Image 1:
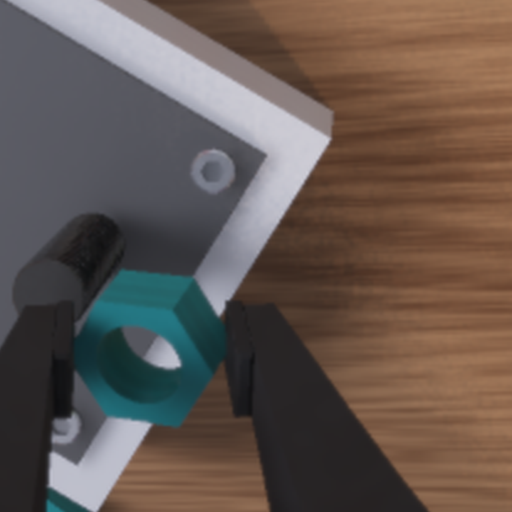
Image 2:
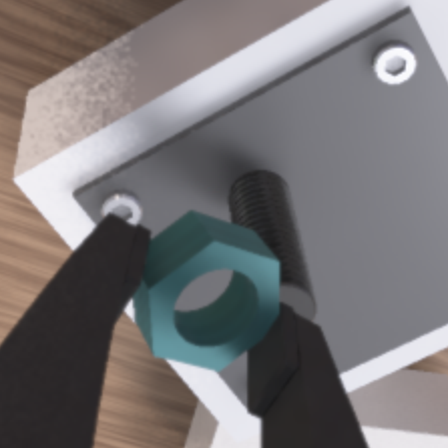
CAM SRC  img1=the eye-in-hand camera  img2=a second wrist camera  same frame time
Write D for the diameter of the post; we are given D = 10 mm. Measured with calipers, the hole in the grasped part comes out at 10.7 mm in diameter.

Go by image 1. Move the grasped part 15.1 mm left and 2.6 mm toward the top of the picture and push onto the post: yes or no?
No. Swing the grasped part's back end 11 degrees right and 13 degrees toward the top of the picture, pivoting on its leading end. Then make that move, and guide it straight on.
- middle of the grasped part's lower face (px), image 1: (162, 330)
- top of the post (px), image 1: (48, 296)
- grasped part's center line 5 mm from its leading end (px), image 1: (148, 350)
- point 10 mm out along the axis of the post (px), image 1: (29, 319)
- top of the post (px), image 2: (280, 313)
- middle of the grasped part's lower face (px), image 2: (193, 274)
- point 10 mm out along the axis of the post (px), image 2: (290, 363)
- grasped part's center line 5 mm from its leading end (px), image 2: (206, 294)
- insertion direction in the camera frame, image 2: [-0.07, -0.59, 0.81]
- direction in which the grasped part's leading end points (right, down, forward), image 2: [-0.35, -0.47, 0.81]
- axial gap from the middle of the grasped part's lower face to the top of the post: 3.6 mm
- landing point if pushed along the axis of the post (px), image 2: (191, 257)
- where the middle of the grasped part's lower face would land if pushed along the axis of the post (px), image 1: (166, 321)
